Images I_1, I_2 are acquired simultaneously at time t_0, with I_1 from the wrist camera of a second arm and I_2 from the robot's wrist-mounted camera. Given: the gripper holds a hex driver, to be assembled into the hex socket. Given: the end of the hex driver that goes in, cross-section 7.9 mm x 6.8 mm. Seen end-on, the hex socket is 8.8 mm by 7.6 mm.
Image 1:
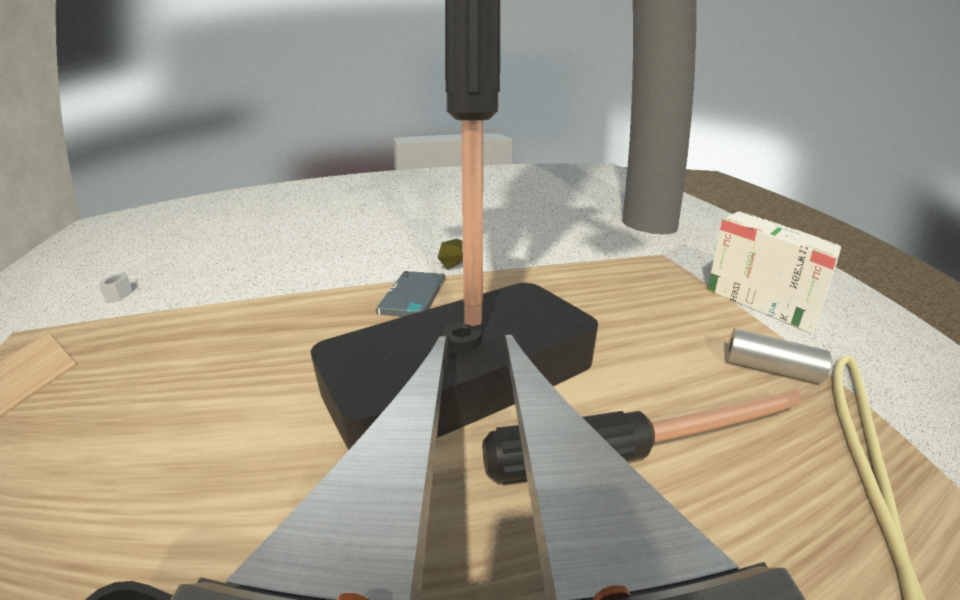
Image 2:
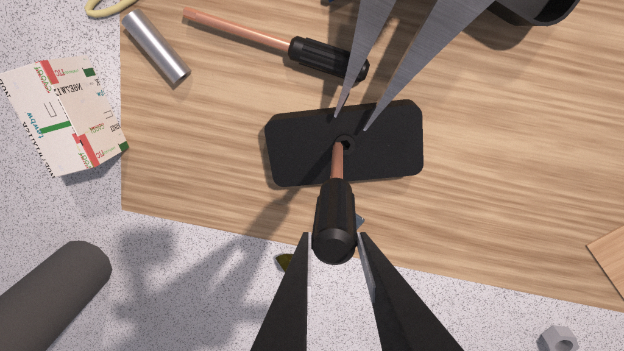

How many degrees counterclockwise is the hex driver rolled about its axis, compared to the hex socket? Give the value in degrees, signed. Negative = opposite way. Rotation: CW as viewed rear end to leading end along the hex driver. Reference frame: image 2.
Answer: -7

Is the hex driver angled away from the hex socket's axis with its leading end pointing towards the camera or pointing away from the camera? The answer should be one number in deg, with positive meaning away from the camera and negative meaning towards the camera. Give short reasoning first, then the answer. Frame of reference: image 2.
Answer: Leading end at (337, 146)
50 mm back along its center line: (337, 169)
If it were straight, that would be at (337, 169)
The difference has a component of 0.0 px towards the camera
At about 1.44 px/mm, that's 0.0 / 1.44 = 0.0 mm
Its rear end leans asin(0.0 / 50) = 0° that way
=> 0
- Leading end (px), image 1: (473, 322)
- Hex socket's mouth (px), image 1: (461, 331)
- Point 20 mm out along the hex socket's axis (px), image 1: (461, 288)
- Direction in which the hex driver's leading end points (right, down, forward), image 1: [0.00, 0.89, 0.46]
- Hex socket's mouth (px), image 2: (344, 145)
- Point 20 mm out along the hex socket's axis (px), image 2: (344, 153)
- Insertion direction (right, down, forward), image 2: [0.08, -0.37, 0.92]
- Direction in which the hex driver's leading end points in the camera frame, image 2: [0.08, -0.37, 0.92]
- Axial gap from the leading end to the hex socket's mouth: 3.4 mm
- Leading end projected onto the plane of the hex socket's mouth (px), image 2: (338, 145)
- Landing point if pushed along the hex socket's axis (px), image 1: (473, 329)
